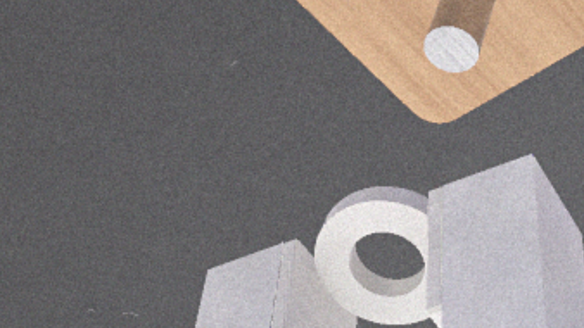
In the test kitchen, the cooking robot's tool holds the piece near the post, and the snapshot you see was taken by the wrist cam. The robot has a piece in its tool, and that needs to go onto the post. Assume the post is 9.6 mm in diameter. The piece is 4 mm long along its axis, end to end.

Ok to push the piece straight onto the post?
No. Swing the piece's back end 15.0° away from the viewer, pivoting on its leading end. Move the piece 1.1 mm to the left and 1.3 mm toward the viewer. Then push it straight on.
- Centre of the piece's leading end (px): (392, 248)
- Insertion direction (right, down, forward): [0.21, -0.68, 0.70]
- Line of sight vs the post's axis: 38.5°
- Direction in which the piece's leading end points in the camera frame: [0.13, -0.49, 0.86]
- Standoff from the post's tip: 45.1 mm
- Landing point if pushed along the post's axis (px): (455, 57)
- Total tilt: 15.0°
